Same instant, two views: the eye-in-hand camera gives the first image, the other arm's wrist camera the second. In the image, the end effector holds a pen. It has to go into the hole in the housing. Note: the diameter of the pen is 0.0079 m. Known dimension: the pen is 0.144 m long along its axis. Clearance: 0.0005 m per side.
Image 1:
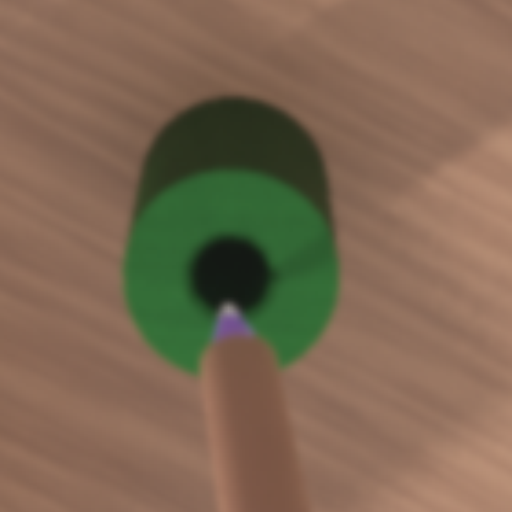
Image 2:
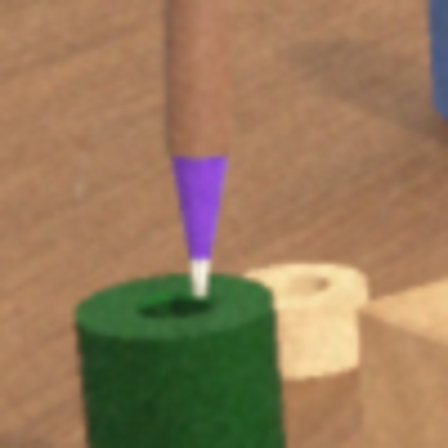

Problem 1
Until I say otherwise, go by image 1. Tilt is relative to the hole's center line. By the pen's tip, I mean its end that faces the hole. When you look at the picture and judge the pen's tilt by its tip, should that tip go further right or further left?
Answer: The tip should go further right.

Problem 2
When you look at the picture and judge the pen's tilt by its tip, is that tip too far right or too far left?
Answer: The tip is too far left.

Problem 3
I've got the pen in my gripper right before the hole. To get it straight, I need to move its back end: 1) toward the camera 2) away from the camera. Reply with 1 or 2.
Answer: 1

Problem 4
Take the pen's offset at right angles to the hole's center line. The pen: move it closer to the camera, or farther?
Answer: Closer
